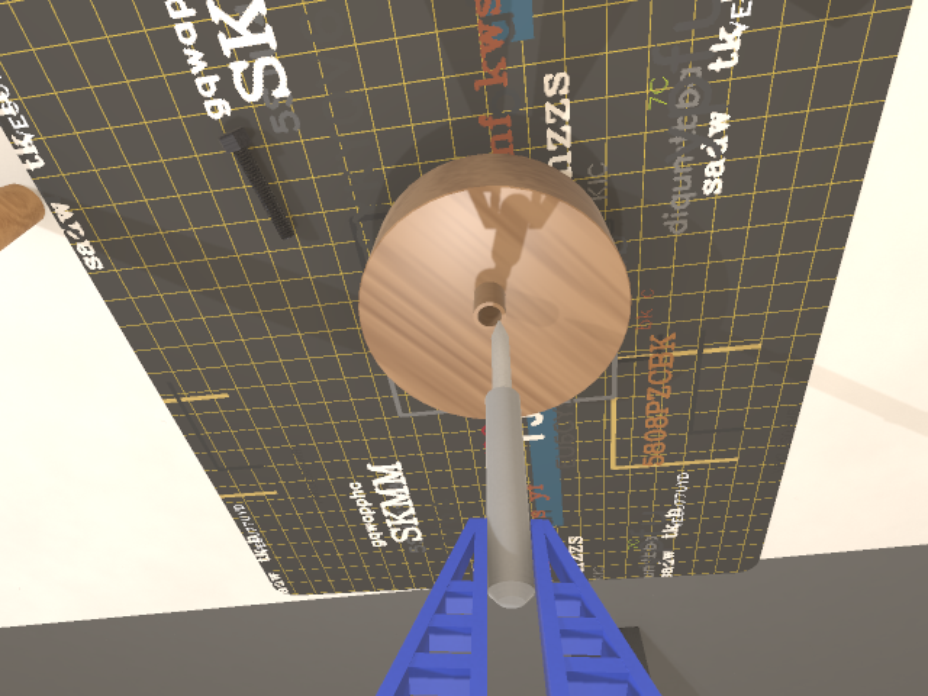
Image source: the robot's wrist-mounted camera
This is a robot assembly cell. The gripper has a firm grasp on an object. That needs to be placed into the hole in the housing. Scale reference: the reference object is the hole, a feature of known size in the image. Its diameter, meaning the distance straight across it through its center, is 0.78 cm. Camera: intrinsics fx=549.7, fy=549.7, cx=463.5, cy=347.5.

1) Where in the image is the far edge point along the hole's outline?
(489, 326)
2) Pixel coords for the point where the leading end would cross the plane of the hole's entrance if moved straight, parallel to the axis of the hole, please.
(499, 316)
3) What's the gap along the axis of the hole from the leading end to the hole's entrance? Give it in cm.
0.30 cm
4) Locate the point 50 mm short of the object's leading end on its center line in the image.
(504, 445)
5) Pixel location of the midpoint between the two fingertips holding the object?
(508, 527)
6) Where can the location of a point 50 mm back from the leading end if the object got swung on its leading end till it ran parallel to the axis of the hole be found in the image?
(503, 431)
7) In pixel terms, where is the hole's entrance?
(489, 316)
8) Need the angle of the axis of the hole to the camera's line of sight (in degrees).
32 degrees
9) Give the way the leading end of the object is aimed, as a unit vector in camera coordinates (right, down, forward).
[0.02, -0.66, 0.75]
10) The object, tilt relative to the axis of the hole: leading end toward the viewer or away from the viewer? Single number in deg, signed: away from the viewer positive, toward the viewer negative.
-6
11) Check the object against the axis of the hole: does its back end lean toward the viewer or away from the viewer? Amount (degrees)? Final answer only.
Away, 6 degrees
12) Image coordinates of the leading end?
(499, 321)
